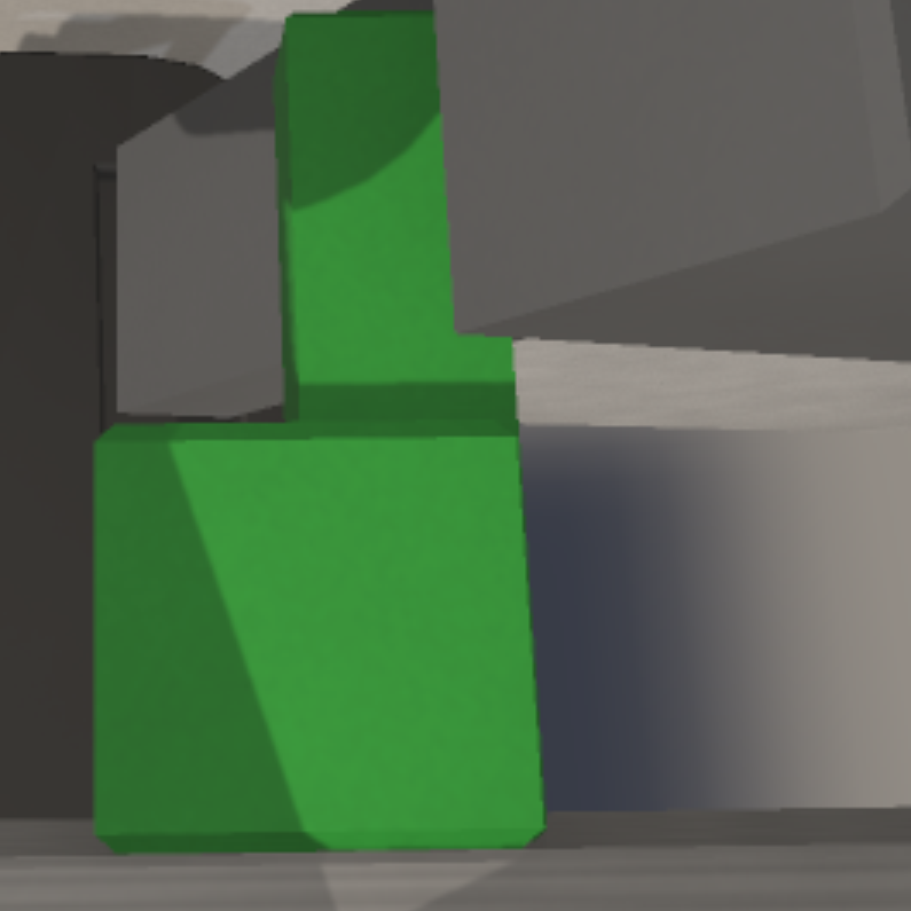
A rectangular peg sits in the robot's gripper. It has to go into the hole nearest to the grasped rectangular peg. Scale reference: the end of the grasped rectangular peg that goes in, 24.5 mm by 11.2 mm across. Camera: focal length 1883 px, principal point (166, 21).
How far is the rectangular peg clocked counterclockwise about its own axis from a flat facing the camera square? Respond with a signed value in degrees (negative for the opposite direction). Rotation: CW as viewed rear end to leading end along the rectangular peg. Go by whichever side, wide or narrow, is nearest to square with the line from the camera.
-25

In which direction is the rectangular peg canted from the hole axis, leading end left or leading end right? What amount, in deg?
11° left

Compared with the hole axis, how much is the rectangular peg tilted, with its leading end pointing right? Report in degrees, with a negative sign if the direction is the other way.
-11
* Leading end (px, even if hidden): (167, 283)
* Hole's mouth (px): (169, 302)
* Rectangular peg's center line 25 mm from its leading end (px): (292, 229)
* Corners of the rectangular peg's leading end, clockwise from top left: (123, 164), (207, 172), (212, 405), (124, 401)
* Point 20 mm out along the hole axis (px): (220, 261)
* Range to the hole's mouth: 18.5 cm
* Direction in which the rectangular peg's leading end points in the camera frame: [-0.41, 0.30, 0.86]
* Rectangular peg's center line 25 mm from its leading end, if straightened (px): (235, 226)
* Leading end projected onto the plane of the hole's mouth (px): (151, 297)
